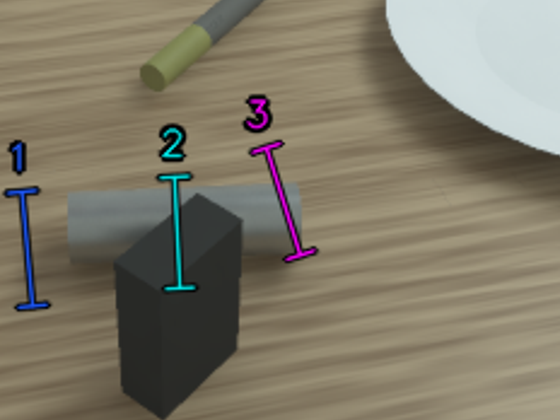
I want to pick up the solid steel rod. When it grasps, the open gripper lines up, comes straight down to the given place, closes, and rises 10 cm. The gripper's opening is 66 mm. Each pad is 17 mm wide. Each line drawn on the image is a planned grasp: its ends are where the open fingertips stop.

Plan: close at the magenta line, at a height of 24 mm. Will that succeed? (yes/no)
no
